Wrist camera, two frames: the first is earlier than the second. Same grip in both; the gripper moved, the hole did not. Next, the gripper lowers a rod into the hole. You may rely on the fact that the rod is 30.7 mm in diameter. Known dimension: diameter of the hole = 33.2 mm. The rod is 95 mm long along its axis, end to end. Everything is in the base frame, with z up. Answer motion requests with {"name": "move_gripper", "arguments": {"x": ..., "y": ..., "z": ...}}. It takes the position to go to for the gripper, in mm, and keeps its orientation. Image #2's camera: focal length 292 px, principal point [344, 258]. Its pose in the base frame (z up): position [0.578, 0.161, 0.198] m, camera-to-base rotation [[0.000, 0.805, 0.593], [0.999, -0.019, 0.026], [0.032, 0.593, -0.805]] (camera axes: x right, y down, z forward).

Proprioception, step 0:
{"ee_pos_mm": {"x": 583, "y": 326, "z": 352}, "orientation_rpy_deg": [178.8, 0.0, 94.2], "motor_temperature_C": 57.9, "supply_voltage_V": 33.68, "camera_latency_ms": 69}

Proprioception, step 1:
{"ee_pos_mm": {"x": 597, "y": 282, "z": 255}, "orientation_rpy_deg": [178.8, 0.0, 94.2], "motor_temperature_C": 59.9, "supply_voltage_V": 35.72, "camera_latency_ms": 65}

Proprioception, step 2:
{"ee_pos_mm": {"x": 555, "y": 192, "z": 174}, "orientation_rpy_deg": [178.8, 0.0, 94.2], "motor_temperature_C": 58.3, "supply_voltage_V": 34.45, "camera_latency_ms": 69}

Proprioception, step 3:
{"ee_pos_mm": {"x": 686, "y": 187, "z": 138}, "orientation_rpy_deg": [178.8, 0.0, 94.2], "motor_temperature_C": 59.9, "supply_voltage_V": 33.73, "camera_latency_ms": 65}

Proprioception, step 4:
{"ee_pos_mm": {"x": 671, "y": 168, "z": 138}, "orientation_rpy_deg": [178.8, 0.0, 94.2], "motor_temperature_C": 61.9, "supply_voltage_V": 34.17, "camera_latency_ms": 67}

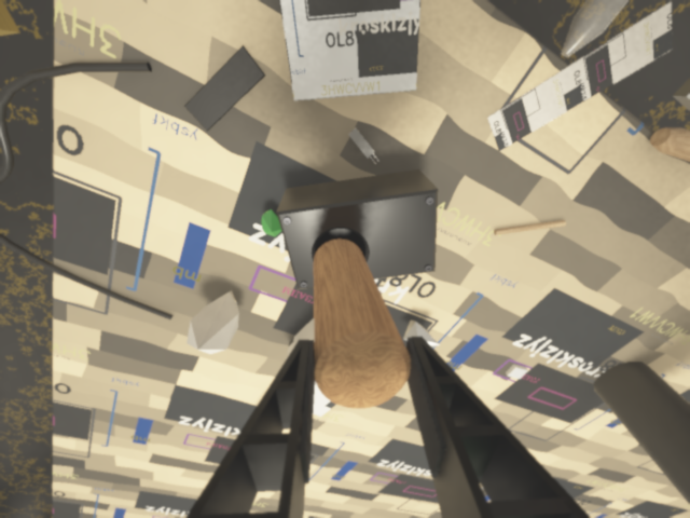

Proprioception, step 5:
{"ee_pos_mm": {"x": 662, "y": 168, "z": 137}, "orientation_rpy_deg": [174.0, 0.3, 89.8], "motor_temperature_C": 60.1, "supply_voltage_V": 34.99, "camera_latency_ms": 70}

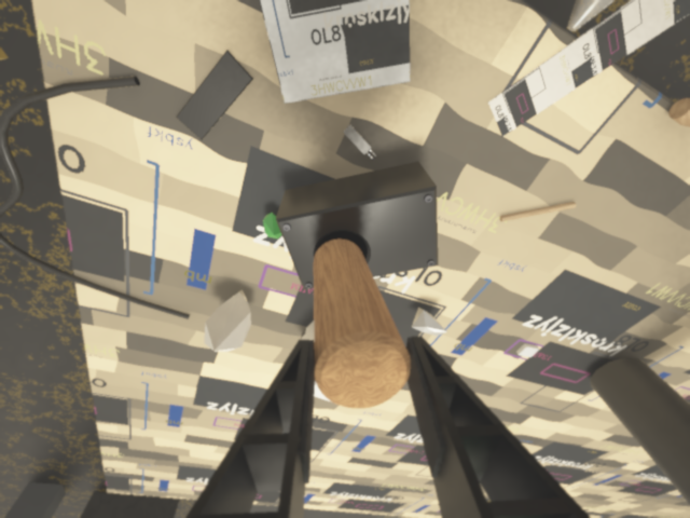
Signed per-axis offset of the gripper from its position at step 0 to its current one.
{"x": 79, "y": -158, "z": -215}

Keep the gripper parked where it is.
{"name": "move_gripper", "arguments": {"x": 662, "y": 168, "z": 137}}

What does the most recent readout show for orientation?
[174.0, 0.3, 89.8]
